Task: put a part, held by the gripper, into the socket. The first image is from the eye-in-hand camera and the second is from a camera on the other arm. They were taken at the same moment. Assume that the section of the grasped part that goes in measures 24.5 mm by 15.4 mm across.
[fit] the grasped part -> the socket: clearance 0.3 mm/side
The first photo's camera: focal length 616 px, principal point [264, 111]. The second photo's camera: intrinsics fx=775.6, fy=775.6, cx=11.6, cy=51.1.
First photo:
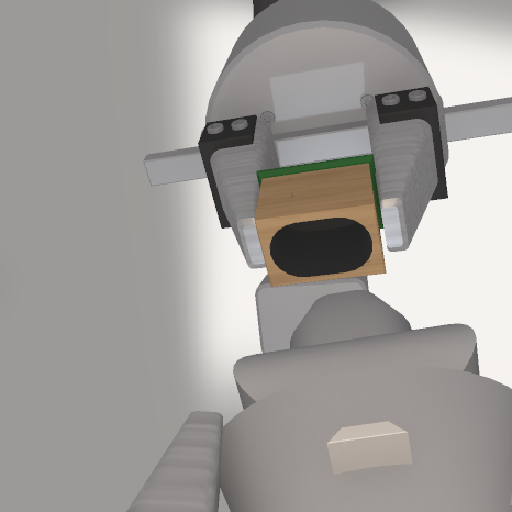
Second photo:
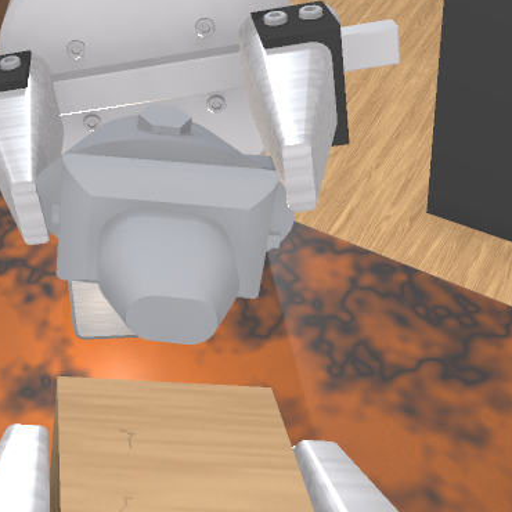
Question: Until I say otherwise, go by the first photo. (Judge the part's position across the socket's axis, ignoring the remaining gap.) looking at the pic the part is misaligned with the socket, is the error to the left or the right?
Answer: to the right
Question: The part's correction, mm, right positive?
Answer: -5.4 mm
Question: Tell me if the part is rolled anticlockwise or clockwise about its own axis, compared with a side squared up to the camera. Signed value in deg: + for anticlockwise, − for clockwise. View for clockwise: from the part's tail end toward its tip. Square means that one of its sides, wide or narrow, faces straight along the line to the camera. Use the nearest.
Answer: 0
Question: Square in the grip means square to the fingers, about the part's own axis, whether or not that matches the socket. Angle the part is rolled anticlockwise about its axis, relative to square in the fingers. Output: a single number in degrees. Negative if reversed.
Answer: 14
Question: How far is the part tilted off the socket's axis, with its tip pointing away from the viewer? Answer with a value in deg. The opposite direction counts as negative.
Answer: 1
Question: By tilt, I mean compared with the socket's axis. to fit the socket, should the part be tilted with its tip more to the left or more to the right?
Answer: right
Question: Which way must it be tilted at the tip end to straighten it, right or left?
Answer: right
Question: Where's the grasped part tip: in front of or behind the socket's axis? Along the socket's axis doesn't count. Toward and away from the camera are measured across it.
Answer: behind
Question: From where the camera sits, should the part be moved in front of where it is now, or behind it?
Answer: in front
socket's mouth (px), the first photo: [320, 247]
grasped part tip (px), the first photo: [345, 309]
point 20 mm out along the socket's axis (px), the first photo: [320, 302]
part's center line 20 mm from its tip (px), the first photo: [358, 381]
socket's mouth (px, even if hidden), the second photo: [155, 432]
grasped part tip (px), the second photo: [171, 320]
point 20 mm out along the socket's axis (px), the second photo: [139, 330]
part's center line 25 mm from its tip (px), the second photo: [162, 230]
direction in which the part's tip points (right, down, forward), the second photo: [-0.12, 0.37, -0.92]
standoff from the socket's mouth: 20.0 mm
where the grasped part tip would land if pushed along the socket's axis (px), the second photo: [193, 421]
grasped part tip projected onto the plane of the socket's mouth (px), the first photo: [342, 254]
